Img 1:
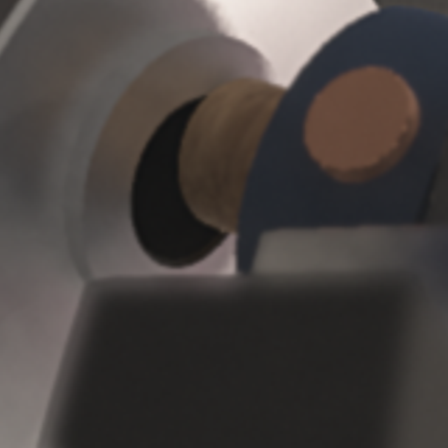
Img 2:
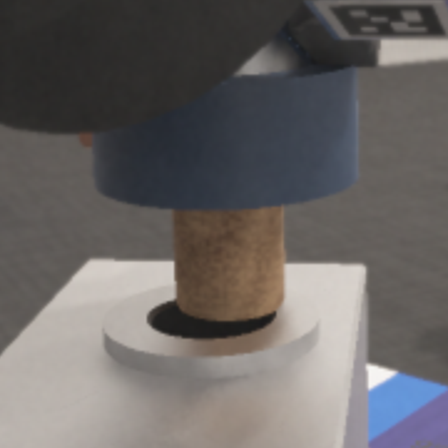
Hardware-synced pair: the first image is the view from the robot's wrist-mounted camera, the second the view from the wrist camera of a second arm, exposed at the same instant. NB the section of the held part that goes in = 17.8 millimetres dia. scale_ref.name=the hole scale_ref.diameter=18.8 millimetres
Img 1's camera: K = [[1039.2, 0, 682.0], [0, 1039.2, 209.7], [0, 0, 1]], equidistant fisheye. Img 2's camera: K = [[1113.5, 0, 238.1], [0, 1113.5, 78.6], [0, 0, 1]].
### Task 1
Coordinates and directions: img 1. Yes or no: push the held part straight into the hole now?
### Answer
No. Shift the held part 4.9 mm toward the bottom of the picture and 3.6 mm toward the viewer. Then push it straight in.
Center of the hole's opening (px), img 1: (195, 183)
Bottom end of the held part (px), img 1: (230, 150)
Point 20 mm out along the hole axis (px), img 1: (328, 235)
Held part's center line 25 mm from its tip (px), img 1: (400, 211)
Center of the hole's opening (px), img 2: (211, 315)
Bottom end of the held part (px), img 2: (230, 302)
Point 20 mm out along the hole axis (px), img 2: (206, 190)
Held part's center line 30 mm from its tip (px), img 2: (224, 119)
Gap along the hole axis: 0.2 mm
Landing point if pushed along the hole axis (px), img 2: (230, 303)
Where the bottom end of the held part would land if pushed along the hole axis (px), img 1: (229, 149)

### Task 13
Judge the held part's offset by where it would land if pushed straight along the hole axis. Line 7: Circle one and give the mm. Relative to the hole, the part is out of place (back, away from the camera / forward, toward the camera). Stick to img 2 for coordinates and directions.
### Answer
Back, away from the camera, 5.3 mm

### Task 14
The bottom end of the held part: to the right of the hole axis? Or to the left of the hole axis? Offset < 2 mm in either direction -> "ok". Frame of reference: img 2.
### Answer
Right
